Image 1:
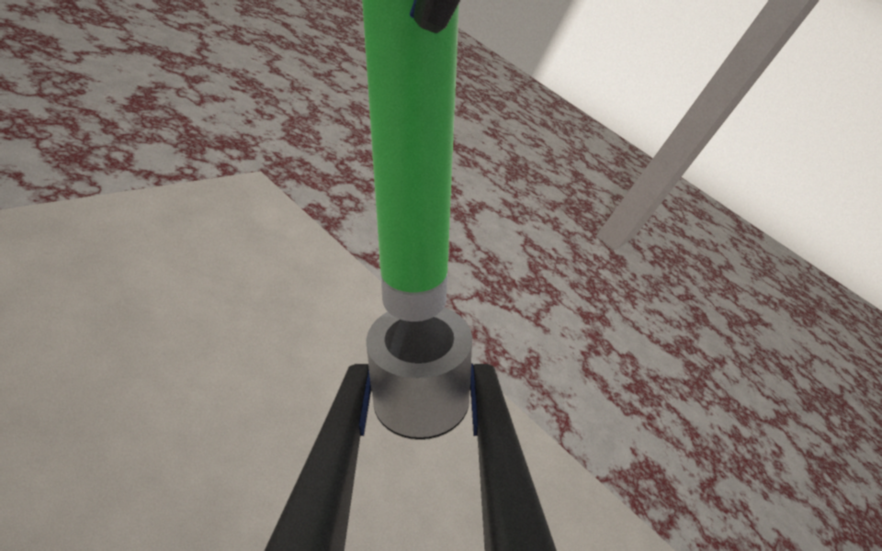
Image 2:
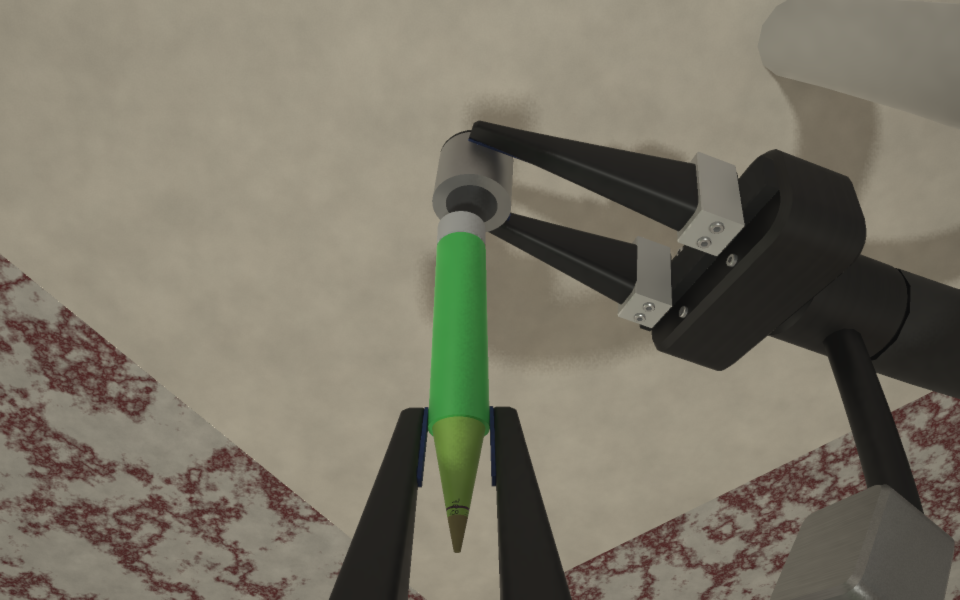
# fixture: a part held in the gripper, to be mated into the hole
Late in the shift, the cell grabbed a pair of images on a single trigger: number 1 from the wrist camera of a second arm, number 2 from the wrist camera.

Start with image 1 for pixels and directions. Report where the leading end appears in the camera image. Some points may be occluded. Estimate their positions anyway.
(414, 300)

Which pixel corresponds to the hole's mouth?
(419, 337)

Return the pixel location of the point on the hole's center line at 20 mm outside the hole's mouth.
(417, 282)

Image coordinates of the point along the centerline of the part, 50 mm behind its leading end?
(412, 134)

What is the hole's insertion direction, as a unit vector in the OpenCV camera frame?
[0.00, 0.79, 0.61]

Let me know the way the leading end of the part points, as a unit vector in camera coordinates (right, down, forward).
[-0.02, 0.75, 0.66]

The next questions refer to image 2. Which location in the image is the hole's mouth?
(471, 205)

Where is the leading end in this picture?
(461, 226)

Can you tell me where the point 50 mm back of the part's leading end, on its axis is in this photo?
(460, 337)

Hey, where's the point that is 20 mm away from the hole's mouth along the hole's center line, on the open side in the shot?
(467, 242)

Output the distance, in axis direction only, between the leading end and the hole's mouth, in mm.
11.6 mm

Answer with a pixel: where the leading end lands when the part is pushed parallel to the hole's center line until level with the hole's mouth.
(464, 205)

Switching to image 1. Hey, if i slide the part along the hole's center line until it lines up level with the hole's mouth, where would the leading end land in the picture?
(415, 331)

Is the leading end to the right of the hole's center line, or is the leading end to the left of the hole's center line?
left

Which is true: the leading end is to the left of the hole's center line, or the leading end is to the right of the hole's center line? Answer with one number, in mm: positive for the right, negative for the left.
-1.0

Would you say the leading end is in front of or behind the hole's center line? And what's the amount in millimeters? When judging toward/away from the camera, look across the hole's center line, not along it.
behind, 2.8 mm

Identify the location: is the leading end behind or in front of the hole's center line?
behind

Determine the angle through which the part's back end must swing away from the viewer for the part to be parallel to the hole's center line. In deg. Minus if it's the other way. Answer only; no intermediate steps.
4

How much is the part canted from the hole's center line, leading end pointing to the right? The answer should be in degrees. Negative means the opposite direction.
-1

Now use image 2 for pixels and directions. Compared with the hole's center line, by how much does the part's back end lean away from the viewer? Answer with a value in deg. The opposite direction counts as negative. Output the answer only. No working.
-1

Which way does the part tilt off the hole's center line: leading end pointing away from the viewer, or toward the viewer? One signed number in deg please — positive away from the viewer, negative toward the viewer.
1
